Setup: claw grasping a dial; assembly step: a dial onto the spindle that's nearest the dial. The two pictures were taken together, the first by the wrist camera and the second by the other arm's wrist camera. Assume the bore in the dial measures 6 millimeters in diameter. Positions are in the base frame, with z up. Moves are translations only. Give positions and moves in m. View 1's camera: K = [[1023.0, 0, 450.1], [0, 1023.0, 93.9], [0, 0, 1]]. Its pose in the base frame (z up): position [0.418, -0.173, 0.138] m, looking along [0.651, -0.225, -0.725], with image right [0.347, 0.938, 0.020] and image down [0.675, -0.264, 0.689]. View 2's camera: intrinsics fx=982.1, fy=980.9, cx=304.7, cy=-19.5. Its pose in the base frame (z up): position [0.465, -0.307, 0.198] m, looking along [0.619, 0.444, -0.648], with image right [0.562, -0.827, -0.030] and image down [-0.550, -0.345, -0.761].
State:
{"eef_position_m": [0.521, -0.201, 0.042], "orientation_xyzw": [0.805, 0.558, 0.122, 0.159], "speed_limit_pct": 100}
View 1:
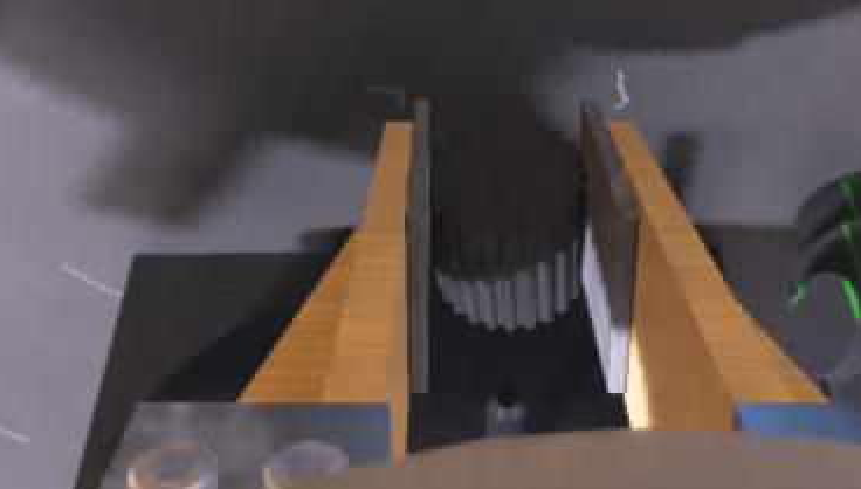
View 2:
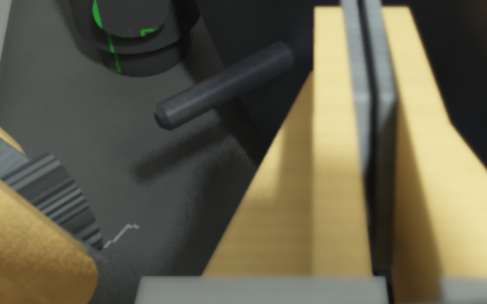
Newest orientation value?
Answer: [0.805, 0.558, 0.122, 0.159]

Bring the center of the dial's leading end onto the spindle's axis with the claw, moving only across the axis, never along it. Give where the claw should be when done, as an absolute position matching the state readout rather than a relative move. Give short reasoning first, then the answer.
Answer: Now at [0.521, -0.201, 0.042]
Move by [0.000, 0.000, 0.009]
x: 0.521 + 0.000 = 0.521
y: -0.201 + 0.000 = -0.201
z: 0.042 + 0.009 = 0.051
So: [0.521, -0.201, 0.051]

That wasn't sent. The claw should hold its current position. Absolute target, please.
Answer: [0.521, -0.201, 0.042]
